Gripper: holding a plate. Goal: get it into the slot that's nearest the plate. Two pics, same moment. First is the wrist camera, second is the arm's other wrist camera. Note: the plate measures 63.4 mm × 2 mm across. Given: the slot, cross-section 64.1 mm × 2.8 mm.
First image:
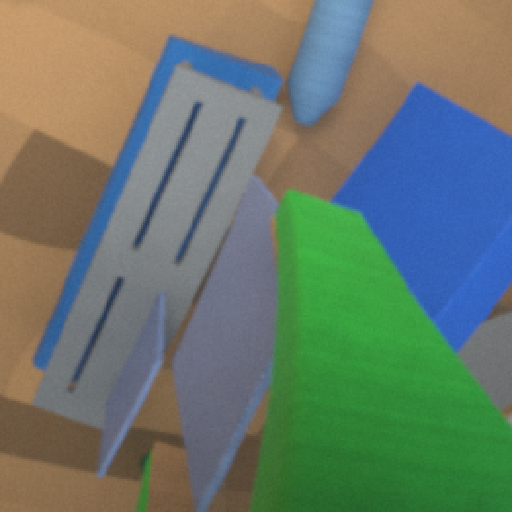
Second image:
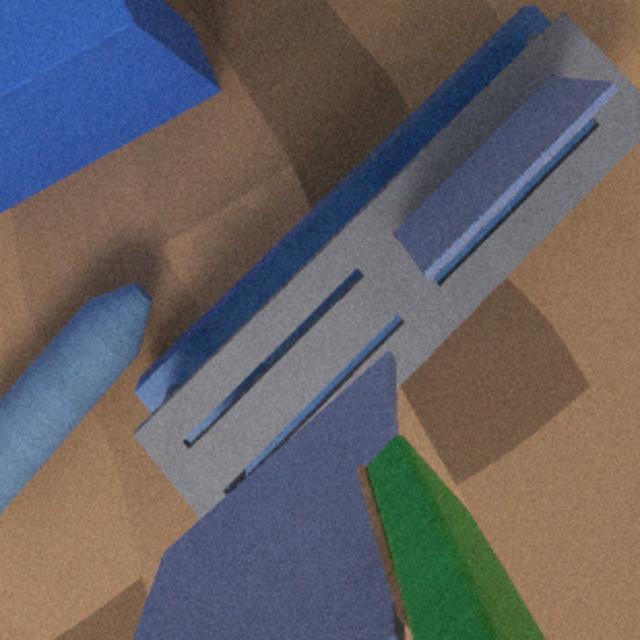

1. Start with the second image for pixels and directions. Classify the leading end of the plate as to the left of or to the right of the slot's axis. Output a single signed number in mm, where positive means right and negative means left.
0
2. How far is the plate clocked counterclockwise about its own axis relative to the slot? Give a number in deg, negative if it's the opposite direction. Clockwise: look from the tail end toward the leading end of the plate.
0
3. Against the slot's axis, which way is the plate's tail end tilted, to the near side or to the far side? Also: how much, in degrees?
Far side, 7 degrees
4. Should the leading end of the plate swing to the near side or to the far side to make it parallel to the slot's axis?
Far side
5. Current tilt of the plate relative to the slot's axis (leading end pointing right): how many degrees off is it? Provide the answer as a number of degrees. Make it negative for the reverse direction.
8
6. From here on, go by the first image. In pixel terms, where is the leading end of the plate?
(214, 273)
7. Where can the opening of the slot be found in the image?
(208, 194)
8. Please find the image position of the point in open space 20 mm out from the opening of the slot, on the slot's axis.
(210, 218)
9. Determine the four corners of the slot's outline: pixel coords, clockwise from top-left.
(239, 116), (247, 119), (179, 266), (172, 263)
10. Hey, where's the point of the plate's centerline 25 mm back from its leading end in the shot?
(225, 306)
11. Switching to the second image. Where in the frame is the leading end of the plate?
(279, 455)
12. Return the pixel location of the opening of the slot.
(274, 357)
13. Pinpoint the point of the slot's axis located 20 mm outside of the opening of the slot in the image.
(275, 385)
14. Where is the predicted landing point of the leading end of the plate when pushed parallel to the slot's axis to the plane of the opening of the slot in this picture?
(275, 357)
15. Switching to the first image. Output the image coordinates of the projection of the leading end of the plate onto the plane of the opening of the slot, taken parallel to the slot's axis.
(208, 194)
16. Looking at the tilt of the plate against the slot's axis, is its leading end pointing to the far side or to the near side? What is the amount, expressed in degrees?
Far side, 9 degrees
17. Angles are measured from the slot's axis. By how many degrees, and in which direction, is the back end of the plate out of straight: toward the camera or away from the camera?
9°, toward the camera
